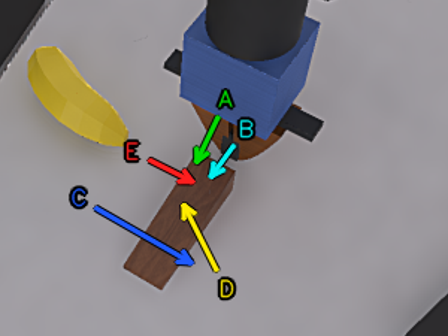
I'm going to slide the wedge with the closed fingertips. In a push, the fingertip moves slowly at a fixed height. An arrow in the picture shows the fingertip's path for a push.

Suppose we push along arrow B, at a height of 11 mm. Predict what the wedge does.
It slides along with almost no turn.

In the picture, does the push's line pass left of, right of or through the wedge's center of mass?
Through it

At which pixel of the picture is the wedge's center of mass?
(188, 209)
